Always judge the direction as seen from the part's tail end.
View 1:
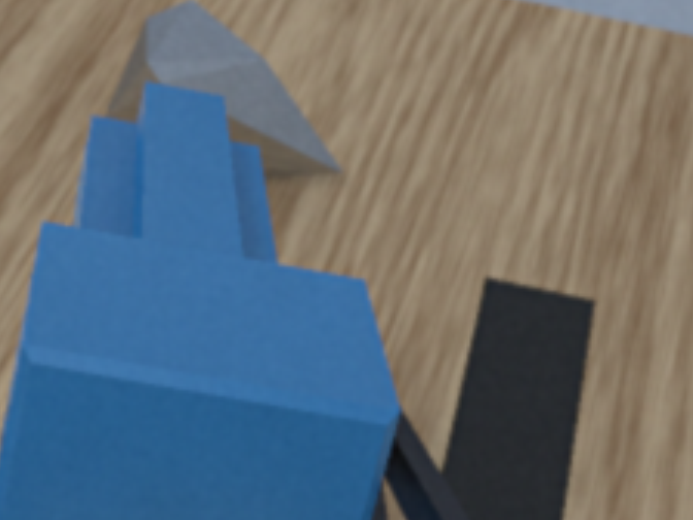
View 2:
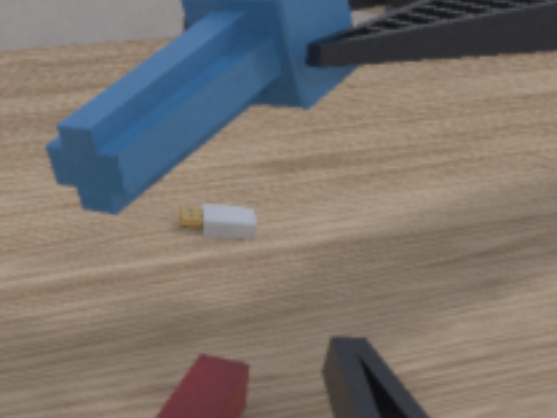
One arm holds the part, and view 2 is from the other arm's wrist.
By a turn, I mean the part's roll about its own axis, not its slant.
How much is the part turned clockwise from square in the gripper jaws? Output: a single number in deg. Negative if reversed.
10
